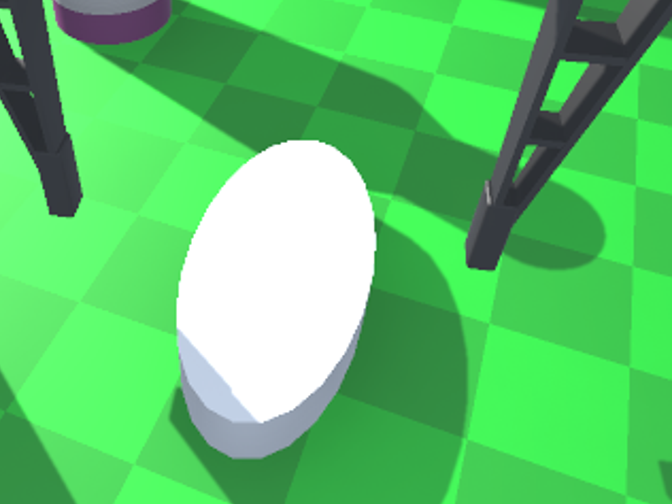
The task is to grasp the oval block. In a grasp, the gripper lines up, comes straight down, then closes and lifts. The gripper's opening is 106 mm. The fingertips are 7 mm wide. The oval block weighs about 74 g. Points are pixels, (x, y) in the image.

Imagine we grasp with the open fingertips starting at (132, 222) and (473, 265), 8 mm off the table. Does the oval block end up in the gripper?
Yes
